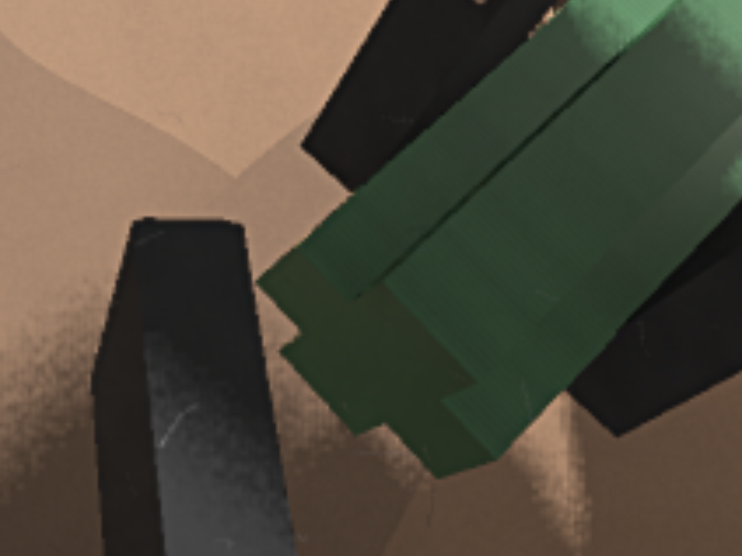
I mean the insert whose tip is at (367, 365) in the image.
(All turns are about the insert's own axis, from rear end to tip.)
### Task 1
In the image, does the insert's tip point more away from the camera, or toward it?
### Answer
Toward
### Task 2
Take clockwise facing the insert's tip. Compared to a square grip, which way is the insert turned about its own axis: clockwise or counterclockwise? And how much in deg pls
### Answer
7° clockwise
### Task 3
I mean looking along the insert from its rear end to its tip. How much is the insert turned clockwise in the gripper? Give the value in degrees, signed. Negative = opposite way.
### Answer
-7
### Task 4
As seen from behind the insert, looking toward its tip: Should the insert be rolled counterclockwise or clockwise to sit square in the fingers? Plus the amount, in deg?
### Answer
7° clockwise
